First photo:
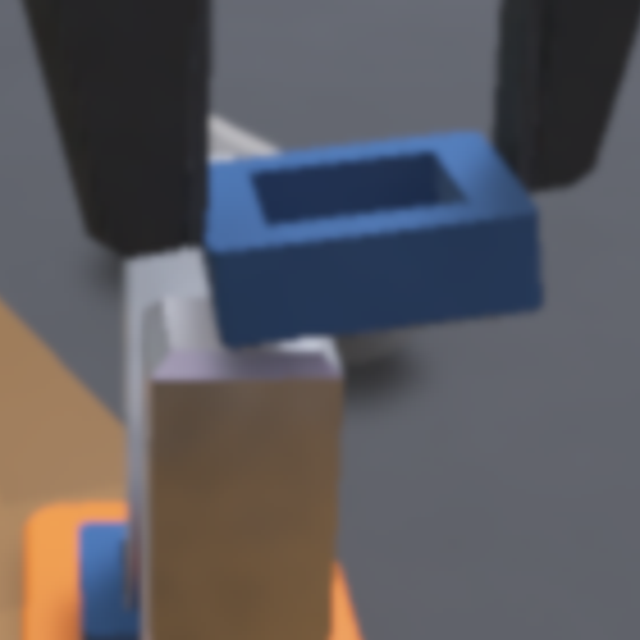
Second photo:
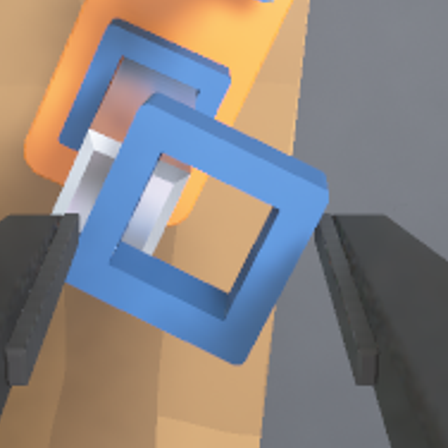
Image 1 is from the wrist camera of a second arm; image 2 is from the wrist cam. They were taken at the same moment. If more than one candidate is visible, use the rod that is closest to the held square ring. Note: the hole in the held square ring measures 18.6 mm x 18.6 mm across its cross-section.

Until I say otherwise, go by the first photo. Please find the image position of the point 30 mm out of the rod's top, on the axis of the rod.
[246, 6]
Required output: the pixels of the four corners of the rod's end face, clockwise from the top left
[163, 298], [302, 296], [319, 348], [171, 350]
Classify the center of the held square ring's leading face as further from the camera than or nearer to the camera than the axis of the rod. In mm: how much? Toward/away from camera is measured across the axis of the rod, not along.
further, 6 mm
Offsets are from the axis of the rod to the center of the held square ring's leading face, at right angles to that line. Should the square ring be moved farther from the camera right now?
No
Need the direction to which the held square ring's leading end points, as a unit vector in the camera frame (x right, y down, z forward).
[0.09, 0.93, 0.34]
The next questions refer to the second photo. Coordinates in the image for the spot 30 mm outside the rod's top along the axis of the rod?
[88, 303]
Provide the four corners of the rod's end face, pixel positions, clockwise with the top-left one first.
[94, 149], [173, 184], [139, 256], [60, 223]
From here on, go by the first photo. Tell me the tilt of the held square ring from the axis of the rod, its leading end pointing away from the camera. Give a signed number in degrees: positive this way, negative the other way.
-0.9
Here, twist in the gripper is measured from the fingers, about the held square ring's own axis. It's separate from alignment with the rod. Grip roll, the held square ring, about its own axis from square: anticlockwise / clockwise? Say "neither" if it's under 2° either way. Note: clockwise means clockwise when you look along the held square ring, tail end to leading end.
clockwise
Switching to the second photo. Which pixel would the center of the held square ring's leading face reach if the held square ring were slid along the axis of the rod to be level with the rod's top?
[200, 209]
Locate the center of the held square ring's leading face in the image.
[199, 215]
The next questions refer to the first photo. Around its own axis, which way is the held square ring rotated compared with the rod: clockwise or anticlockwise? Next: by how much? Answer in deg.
clockwise, 0.3°
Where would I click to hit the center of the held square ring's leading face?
[362, 279]
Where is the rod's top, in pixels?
[239, 322]
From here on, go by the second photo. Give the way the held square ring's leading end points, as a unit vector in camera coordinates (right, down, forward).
[0.09, -0.15, 0.98]
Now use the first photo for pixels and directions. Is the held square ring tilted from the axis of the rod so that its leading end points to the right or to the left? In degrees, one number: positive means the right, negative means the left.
6.9
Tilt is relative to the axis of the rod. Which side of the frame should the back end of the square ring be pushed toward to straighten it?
Right
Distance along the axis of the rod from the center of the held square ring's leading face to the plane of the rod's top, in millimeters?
2 mm
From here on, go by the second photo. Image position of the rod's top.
[117, 204]
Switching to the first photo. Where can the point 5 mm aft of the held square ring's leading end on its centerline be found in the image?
[358, 230]
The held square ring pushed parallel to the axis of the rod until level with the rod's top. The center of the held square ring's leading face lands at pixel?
[361, 303]
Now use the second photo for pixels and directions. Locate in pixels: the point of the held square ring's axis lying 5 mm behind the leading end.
[196, 226]
